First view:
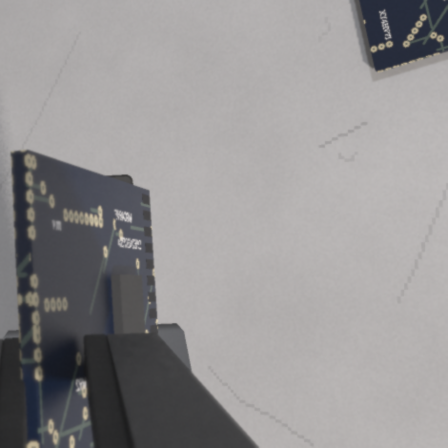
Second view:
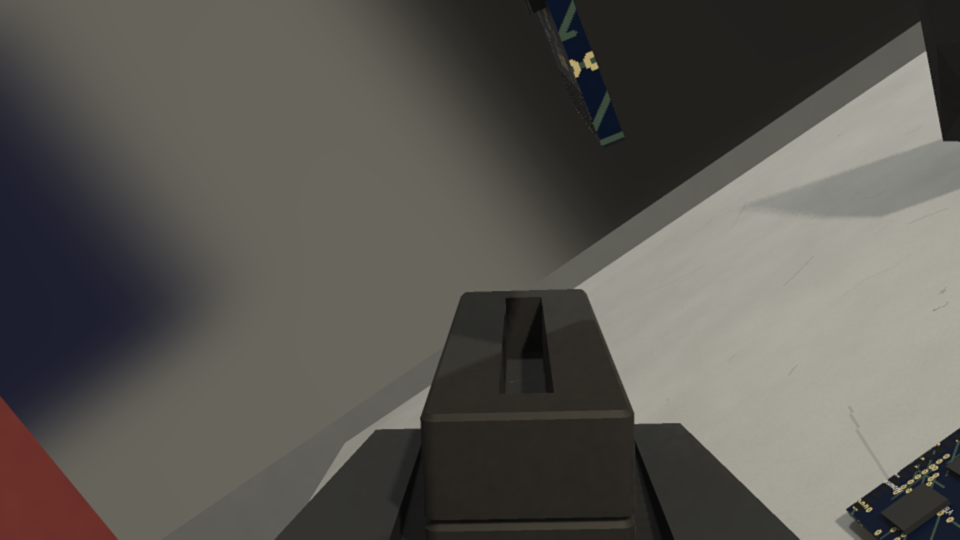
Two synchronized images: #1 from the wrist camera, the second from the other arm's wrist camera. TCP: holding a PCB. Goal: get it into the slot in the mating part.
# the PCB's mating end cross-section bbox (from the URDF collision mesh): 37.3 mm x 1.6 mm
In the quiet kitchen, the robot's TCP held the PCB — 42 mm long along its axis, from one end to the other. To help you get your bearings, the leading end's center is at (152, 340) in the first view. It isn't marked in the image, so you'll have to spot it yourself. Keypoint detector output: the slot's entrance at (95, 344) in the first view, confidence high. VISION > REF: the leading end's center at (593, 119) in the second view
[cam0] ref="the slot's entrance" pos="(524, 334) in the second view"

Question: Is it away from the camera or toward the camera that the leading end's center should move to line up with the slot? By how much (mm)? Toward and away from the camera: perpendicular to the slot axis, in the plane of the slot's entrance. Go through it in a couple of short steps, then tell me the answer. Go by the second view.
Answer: Leading end at (593, 119), slot at (524, 334)
Gap along the axis ≈ 18.5 mm
Pushed straight in, it lands at (597, 334)
Its miss has a component of 0.8 px toward the camera
Scale that way ≈ 2.33 px/mm
Offset = 0.8 / 2.33 = 0.3 mm
Answer: Away, 0.3 mm

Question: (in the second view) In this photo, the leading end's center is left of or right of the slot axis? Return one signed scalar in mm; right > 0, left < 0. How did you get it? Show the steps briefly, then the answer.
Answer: Leading end at (593, 119), slot at (524, 334)
Gap along the axis ≈ 18.5 mm
Pushed straight in, it lands at (597, 334)
Its miss has a component of 73.1 px right
Scale that way ≈ 11.48 px/mm
Offset = 73.1 / 11.48 = 6.4 mm
Answer: +6.4

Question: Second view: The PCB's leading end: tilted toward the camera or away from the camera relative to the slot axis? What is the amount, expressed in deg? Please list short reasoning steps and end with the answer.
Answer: If it were straight, the PCB would be seen about 90° from end-on
It's seen about 84° from end-on
Its tail end leans 90 - 84 = 6° toward the camera, so its leading end points away from the camera
Answer: Away, 6°

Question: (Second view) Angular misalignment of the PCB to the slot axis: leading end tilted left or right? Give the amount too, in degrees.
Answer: Right, 20°

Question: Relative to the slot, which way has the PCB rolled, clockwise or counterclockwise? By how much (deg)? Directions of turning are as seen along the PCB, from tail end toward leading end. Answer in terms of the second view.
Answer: Clockwise, 1°

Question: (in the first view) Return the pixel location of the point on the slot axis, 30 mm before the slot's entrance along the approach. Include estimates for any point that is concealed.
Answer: (105, 331)

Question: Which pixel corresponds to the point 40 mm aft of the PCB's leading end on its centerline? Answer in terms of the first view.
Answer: (36, 364)

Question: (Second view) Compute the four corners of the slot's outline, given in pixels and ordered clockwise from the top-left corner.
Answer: (505, 297), (541, 296), (554, 392), (498, 394)

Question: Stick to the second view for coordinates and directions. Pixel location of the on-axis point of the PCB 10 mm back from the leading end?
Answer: (550, 6)

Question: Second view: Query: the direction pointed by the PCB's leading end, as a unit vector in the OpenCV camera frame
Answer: [0.38, 0.90, 0.21]

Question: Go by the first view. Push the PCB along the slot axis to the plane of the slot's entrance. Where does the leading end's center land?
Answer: (140, 347)

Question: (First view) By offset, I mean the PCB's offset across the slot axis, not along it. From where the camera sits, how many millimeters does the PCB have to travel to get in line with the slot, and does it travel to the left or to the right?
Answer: 6.4 mm, to the left

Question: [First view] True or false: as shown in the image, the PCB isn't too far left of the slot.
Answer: True

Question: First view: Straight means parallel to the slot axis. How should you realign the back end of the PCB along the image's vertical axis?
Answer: Tilt it up

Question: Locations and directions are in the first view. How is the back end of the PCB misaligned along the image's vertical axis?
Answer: Tilted down

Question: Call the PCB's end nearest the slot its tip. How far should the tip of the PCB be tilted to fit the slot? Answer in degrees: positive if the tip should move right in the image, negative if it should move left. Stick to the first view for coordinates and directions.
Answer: -20°
